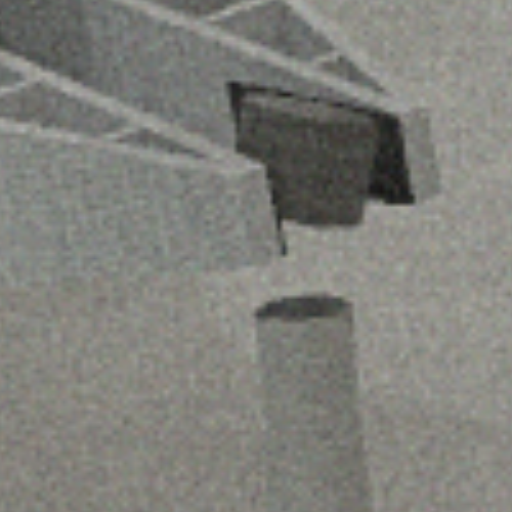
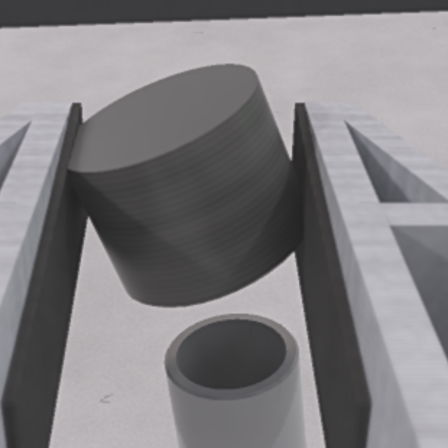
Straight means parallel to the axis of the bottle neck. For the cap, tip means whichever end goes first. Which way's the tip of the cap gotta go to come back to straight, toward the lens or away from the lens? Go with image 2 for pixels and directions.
Away
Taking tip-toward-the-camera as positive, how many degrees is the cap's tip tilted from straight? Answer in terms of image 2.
4 degrees
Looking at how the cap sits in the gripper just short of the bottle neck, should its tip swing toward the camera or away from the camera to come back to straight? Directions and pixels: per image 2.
Its tip should swing 4° away from the camera.
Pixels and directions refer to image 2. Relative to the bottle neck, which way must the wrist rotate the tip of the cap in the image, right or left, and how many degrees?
Left, 15 degrees
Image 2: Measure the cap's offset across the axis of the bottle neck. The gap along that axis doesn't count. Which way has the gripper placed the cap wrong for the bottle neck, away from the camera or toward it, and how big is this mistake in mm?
Toward the camera, 0.7 mm.
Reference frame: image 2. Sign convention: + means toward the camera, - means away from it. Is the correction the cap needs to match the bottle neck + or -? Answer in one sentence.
The correction is -.
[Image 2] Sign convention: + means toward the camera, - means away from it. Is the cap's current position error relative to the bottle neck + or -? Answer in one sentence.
The error is +.
